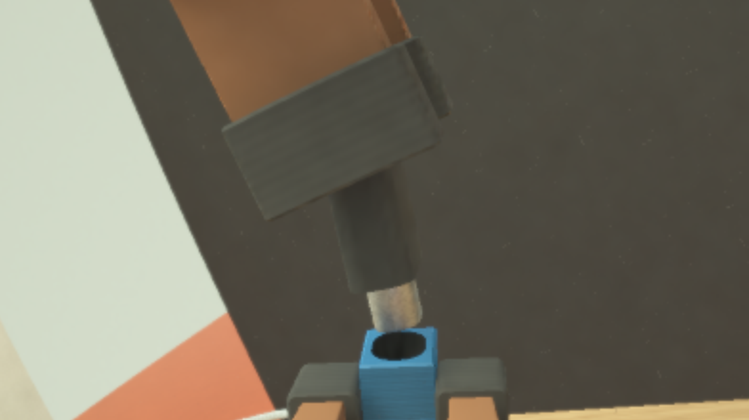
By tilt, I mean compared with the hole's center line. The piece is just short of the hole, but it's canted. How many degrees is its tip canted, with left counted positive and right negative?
-9°
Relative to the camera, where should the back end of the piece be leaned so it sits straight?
Toward the camera
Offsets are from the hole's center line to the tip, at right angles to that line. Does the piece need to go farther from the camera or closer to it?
Closer to the camera, by 3.2 mm.
